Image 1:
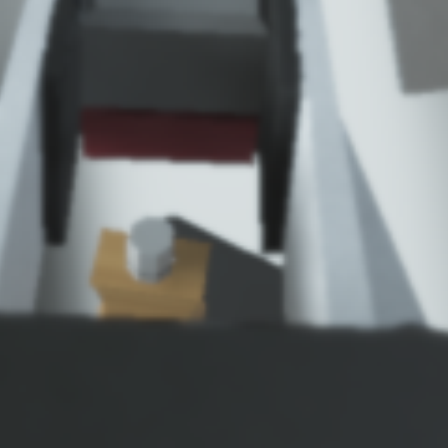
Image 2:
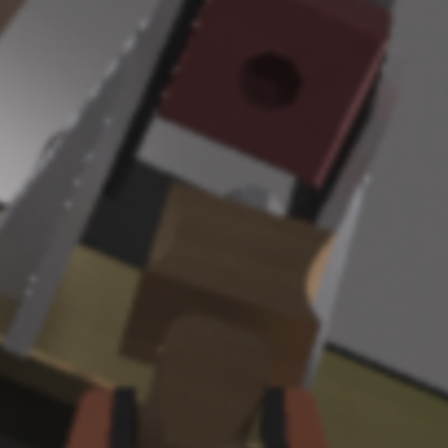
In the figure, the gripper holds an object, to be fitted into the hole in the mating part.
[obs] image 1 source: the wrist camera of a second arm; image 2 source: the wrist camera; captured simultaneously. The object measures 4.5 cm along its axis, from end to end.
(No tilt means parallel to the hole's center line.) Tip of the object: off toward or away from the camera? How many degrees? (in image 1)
Toward, 3°
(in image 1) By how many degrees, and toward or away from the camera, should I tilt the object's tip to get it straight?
3 degrees, away from the camera.
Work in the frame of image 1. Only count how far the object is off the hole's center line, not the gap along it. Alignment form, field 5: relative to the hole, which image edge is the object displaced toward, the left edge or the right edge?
Left edge
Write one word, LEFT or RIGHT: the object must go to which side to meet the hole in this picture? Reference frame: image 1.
RIGHT
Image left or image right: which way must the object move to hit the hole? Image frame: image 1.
Image right
